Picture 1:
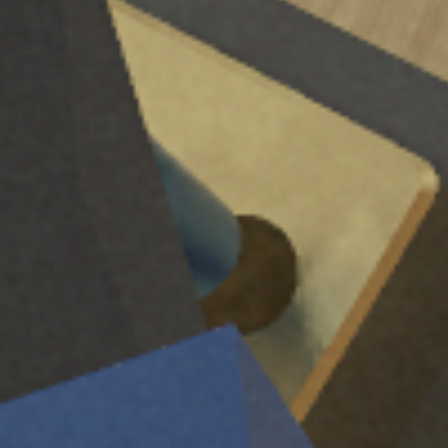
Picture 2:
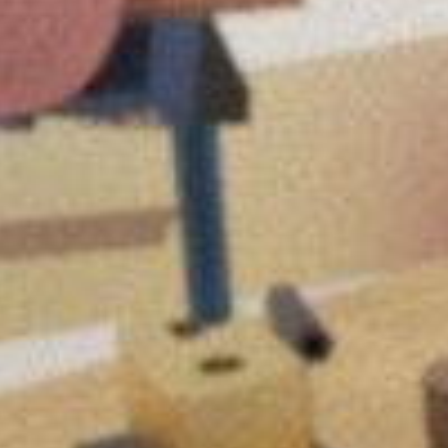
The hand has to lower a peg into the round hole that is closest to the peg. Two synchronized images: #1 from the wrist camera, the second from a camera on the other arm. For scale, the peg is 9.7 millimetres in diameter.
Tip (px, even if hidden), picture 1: (191, 252)
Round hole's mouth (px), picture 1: (238, 274)
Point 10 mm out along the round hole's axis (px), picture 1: (203, 250)
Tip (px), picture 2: (211, 324)
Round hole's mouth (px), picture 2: (220, 365)
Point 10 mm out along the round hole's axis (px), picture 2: (215, 319)
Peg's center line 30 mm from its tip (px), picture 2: (198, 173)
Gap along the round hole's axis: 9 mm
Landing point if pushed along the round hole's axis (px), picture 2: (215, 363)
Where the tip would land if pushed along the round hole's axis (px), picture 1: (222, 273)
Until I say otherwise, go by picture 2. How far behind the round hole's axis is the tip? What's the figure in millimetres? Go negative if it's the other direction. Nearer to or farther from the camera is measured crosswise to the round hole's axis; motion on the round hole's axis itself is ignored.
1
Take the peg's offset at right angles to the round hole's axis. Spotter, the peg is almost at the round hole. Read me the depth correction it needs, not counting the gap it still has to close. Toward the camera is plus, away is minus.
+1 mm
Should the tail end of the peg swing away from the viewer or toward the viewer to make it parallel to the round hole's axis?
Toward
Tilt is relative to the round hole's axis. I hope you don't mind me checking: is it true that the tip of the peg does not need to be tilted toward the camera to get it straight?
Yes
